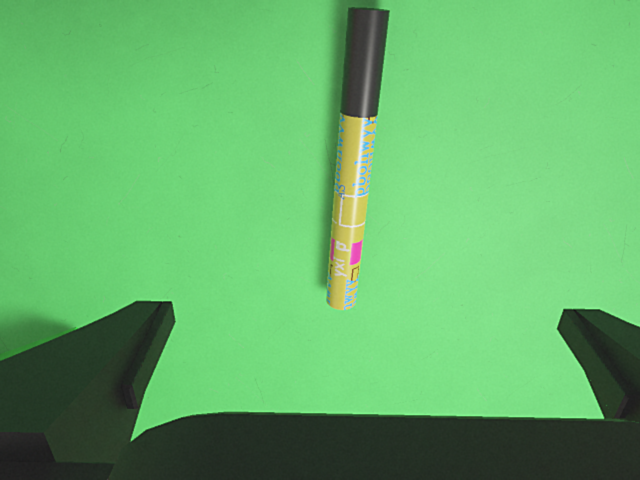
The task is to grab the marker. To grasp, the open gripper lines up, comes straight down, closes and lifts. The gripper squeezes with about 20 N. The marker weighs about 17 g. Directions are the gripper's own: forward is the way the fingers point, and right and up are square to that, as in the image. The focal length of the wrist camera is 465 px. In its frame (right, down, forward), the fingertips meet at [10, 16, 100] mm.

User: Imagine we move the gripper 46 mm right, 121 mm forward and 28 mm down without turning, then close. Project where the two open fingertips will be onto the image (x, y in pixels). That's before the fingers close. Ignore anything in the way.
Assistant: [353, 199] and [529, 202]

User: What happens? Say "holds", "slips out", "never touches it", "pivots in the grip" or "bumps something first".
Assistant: bumps something first
